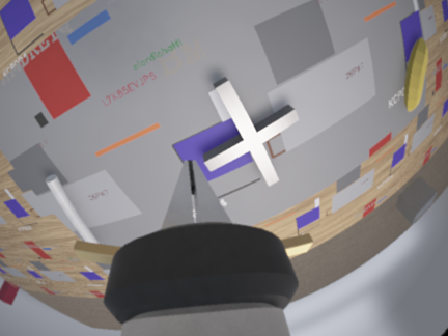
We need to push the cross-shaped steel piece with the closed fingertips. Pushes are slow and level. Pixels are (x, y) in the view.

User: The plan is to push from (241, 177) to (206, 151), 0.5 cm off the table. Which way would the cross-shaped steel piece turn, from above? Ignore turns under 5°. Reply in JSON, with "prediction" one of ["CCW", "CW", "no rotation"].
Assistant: {"prediction": "CW"}
